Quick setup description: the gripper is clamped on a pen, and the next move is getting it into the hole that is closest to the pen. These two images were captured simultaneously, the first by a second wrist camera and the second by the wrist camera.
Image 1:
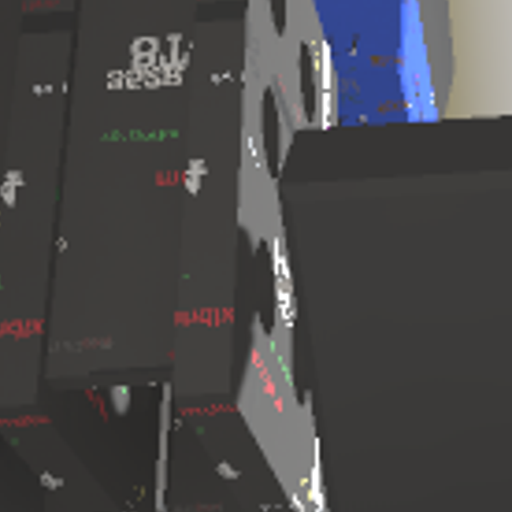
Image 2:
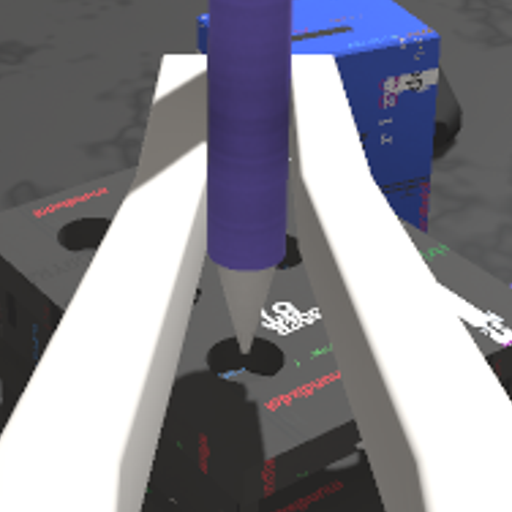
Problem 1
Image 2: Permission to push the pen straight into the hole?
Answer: Yes. It's lined up and straight, so push it straight in.
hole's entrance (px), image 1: (265, 287)
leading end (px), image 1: (277, 286)
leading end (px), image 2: (245, 351)
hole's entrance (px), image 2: (245, 358)
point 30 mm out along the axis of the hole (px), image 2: (247, 150)
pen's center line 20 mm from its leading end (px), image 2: (247, 215)
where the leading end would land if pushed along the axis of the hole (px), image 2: (245, 359)
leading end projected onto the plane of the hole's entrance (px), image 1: (265, 287)
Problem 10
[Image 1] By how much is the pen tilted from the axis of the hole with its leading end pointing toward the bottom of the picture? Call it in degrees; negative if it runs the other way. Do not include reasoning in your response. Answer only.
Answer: 0
